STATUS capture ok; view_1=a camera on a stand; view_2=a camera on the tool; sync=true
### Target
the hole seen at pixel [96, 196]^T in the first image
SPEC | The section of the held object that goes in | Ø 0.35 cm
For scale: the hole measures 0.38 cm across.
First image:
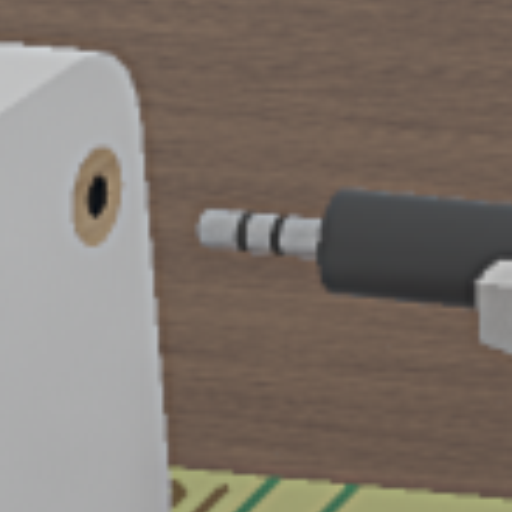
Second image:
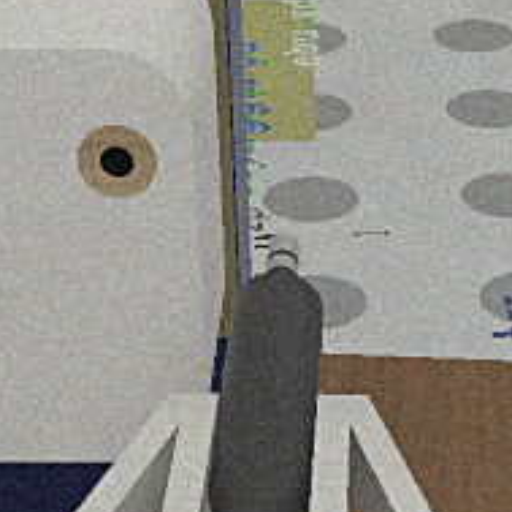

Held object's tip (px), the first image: x=204, y=227
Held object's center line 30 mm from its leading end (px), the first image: x=501, y=257
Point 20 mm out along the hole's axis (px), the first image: x=300, y=216
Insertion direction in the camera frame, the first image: [-0.94, -0.01, 0.35]
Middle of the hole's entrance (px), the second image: x=117, y=161
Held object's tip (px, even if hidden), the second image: x=284, y=244
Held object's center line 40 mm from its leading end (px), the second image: x=264, y=458
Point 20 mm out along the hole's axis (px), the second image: x=92, y=254
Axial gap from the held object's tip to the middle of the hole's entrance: 0.2 mm
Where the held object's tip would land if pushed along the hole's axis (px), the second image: x=284, y=243
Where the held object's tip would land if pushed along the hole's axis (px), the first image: x=202, y=227
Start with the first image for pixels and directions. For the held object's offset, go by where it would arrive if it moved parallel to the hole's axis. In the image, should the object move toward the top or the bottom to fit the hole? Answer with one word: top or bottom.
top
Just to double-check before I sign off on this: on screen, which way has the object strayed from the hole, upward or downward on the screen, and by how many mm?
Downward, 1.8 mm
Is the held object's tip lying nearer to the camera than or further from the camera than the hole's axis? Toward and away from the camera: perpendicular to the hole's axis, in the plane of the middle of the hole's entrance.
Further
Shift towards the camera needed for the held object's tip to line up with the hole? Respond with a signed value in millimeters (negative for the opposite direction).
20.4
